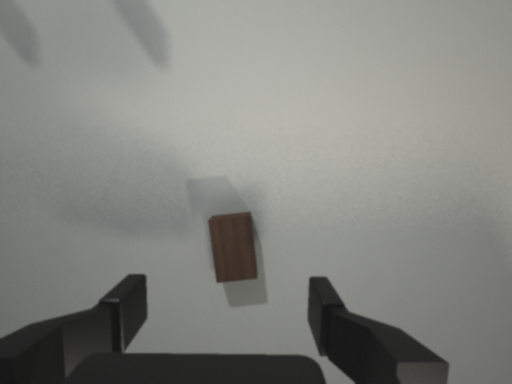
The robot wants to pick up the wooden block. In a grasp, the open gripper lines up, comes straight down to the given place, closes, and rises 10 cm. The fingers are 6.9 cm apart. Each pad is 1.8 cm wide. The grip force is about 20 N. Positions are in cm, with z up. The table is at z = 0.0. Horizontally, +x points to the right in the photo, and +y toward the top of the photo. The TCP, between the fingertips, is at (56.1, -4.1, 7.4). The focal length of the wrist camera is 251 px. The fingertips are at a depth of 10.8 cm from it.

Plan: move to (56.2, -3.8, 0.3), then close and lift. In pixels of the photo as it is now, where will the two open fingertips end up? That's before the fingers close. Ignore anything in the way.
(190, 239) and (287, 240)

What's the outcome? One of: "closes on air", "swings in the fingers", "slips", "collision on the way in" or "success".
success

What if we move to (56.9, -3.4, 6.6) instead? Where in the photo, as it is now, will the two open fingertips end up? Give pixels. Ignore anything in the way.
(170, 272) and (320, 274)

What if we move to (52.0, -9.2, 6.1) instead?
(78, 380) and (217, 381)

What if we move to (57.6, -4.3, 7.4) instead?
(182, 300) and (341, 302)

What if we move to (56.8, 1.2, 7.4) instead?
(156, 173) and (325, 176)
